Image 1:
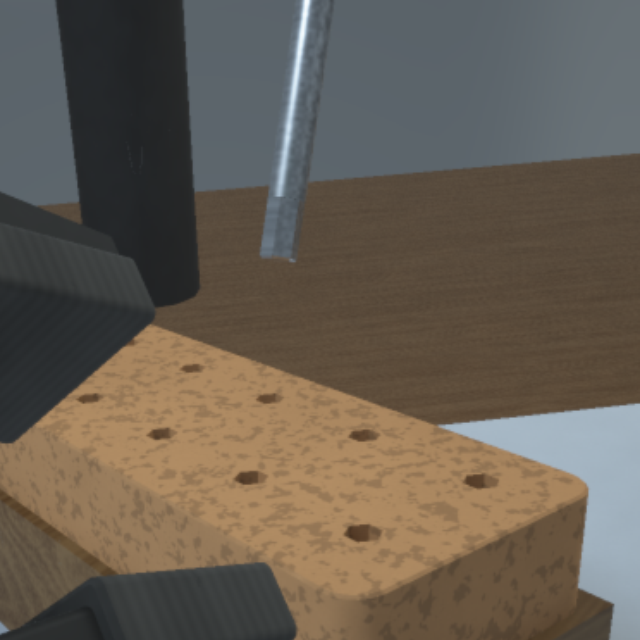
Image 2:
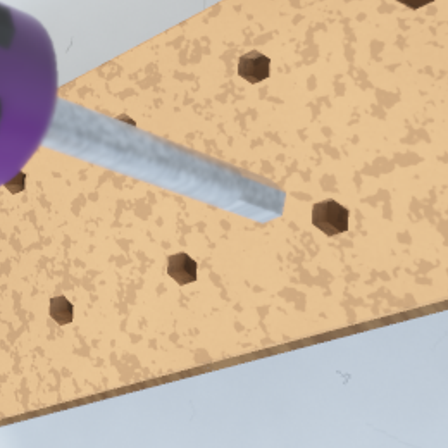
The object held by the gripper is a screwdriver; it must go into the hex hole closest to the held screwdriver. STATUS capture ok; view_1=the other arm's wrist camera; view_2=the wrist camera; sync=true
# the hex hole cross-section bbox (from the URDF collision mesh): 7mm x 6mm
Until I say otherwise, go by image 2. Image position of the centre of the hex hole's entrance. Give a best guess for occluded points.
(329, 217)
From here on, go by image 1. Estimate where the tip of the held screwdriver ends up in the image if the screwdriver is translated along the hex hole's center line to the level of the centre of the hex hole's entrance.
(284, 485)
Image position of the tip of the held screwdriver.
(277, 260)
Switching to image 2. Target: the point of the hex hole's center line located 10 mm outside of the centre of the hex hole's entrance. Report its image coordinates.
(309, 220)
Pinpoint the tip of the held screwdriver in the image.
(268, 201)
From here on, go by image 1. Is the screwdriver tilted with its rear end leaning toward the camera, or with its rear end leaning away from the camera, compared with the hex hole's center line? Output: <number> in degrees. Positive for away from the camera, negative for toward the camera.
18
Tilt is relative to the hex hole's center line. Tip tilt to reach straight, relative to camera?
18° away from the camera.
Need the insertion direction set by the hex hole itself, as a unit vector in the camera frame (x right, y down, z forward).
[0.06, 0.90, 0.43]
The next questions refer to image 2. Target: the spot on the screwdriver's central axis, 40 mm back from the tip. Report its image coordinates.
(65, 127)
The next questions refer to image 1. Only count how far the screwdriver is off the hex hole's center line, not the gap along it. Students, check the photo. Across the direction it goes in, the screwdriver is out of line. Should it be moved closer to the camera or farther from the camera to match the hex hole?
Farther
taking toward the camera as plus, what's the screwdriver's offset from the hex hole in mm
+4 mm
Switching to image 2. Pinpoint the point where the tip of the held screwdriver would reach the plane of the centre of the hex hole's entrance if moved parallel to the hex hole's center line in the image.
(363, 190)
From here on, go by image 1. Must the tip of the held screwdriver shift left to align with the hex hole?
yes
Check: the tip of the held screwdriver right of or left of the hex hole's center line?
right
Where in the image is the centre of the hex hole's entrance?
(250, 477)
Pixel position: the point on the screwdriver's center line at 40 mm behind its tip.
(313, 13)
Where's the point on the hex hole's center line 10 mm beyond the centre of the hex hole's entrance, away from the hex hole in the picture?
(248, 429)
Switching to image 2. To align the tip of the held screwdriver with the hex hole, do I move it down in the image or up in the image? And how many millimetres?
down, 4 mm
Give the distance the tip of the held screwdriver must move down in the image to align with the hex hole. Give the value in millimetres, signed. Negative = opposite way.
4
